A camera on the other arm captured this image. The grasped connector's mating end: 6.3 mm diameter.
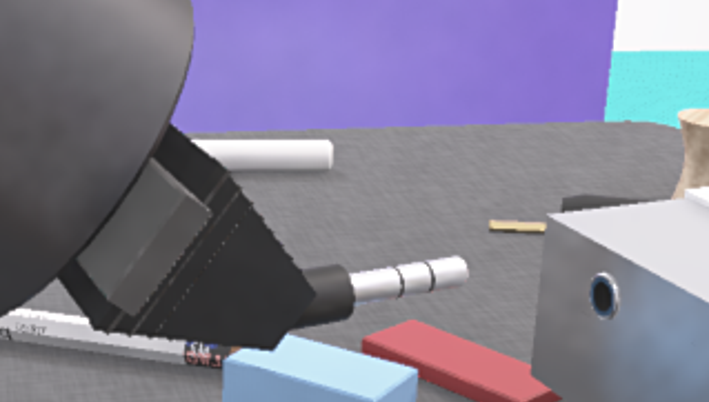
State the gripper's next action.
Swing the grasped connector's tail end 5.6° farther from the camera, pivoting on its leading end. Move the grasped connector 9.5 mm down in the image and 4.9 mm closer to the camera. Then slide it straight in.
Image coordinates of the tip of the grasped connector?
[461, 271]
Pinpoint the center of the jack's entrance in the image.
[602, 296]
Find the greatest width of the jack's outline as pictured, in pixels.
31
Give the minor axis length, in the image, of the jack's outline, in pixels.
18
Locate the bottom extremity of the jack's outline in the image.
[604, 312]
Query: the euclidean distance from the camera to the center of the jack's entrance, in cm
33.4 cm
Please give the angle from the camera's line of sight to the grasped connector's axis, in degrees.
54.3
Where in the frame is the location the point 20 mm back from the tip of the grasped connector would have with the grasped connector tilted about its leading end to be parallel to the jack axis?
[376, 282]
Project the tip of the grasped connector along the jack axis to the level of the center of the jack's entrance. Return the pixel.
[583, 254]
